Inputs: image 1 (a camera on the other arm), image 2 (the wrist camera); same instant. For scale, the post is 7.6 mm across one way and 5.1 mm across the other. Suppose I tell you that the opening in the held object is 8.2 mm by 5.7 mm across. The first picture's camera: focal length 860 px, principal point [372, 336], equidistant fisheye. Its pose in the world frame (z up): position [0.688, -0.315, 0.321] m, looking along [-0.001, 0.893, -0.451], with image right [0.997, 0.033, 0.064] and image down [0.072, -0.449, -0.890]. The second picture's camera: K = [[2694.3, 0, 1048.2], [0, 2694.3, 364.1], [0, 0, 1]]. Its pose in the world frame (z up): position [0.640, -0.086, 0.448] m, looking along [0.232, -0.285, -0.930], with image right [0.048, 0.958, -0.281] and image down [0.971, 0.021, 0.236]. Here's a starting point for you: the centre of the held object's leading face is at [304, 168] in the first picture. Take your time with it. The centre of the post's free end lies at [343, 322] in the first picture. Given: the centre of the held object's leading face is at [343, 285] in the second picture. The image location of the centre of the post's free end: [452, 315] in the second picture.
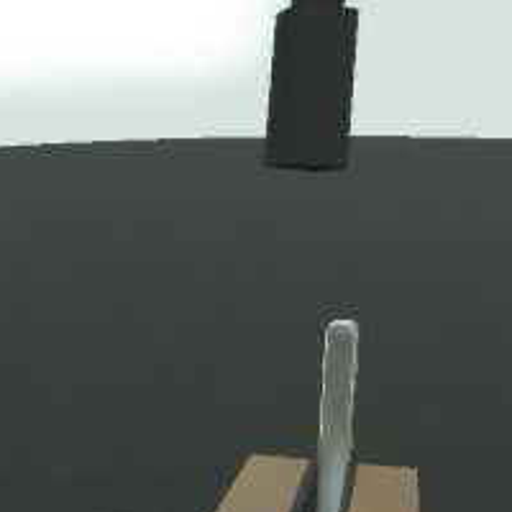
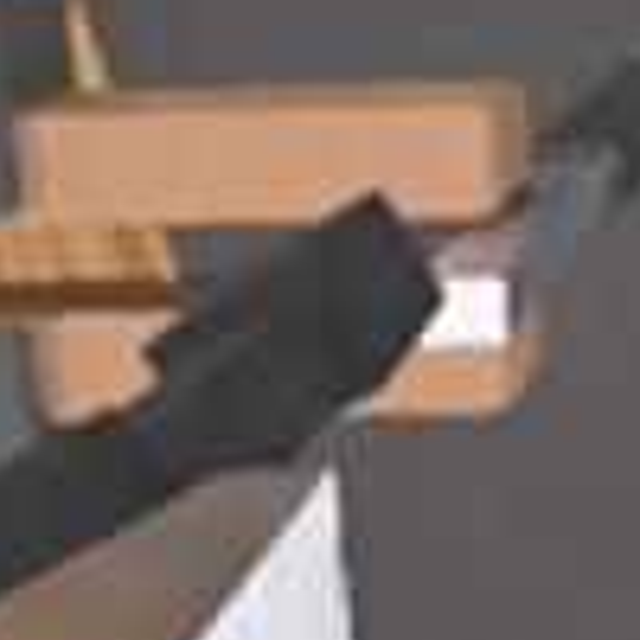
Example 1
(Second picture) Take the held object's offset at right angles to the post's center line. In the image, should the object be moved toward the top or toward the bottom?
Bottom

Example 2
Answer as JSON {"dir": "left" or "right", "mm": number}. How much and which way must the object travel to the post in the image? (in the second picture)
{"dir": "right", "mm": 2.6}

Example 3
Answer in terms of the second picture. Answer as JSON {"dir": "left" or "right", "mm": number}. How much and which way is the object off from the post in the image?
{"dir": "left", "mm": 2.6}

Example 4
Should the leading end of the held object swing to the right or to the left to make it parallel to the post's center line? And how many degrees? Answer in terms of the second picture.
2° right

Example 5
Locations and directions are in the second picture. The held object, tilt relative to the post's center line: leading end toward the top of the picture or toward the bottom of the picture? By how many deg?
0°

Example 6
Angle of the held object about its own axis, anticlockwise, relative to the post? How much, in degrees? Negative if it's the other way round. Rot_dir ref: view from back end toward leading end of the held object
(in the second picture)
+28

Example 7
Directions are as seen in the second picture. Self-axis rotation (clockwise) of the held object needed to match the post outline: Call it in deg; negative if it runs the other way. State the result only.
+28
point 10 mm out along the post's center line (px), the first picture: [347, 259]
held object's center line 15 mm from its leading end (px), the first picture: [311, 72]
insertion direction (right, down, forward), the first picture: [-0.07, 0.98, 0.16]
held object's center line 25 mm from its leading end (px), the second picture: [263, 367]
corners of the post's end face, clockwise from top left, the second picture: [410, 293], [490, 291], [494, 338], [414, 340]
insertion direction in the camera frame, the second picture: [-0.02, -0.23, 0.97]
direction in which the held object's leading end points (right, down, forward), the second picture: [-0.06, -0.23, 0.97]
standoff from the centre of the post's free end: 0.0238 m
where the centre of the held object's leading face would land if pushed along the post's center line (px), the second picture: [413, 224]
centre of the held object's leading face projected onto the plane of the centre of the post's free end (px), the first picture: [294, 320]
